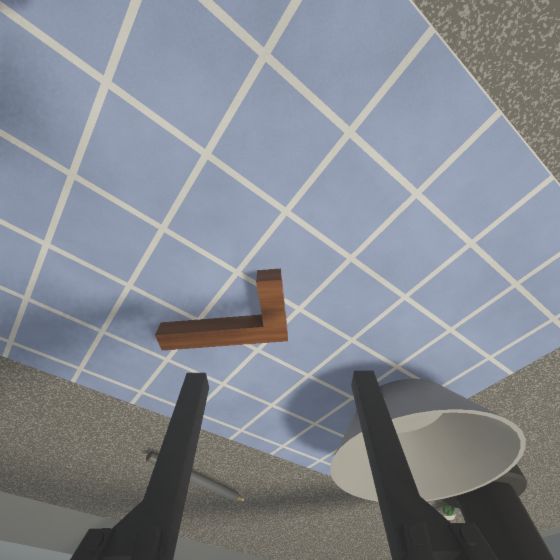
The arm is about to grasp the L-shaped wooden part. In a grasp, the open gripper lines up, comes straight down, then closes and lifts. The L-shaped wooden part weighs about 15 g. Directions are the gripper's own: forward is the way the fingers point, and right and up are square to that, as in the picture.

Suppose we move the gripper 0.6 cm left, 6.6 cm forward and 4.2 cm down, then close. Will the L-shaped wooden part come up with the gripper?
No

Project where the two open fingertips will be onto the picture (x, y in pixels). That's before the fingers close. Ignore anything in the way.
[225, 340] and [318, 339]
